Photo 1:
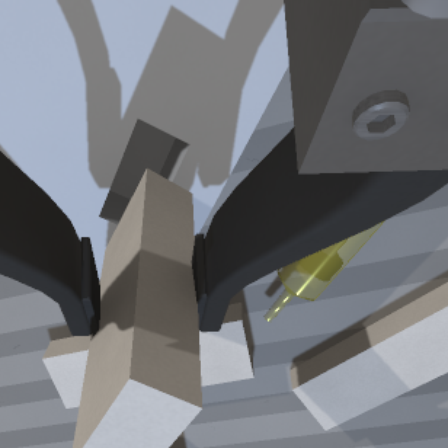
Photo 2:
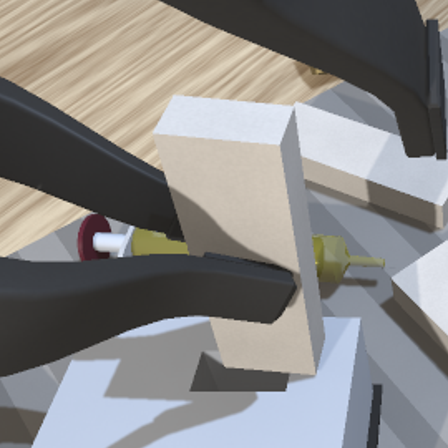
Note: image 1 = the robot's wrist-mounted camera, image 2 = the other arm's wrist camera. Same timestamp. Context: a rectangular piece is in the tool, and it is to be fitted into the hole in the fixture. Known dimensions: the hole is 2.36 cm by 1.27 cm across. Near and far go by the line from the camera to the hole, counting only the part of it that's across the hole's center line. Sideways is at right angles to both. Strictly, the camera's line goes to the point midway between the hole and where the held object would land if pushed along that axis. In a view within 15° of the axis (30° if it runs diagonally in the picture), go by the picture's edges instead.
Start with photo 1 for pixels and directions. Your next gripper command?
Tilt the rectangular piece's back end 3° right and 3° closer to the camera, pivoting on its leading end. Twist it 3° counterclockwise, as seen from its back end. Move the rectangular piece 0.7 mm left and 8.9 mm closer to the camera. Then push it straight in.

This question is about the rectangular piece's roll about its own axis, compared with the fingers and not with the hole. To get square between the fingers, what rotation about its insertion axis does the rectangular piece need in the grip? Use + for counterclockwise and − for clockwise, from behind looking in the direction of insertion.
29°
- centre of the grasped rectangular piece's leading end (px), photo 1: (147, 222)
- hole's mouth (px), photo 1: (142, 182)
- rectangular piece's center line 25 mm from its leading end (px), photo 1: (143, 279)
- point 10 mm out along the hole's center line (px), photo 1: (143, 199)
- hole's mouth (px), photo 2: (243, 370)
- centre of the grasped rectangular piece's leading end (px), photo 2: (275, 351)
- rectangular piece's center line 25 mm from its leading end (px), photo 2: (261, 285)
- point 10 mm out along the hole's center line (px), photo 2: (233, 345)
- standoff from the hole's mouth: 1.8 mm
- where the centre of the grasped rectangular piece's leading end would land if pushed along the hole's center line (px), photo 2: (277, 356)
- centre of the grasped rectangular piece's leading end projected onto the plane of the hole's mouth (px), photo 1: (146, 219)

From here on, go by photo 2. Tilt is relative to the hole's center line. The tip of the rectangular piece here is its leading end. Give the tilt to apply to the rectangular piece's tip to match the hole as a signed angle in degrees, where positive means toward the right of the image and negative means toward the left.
+3°
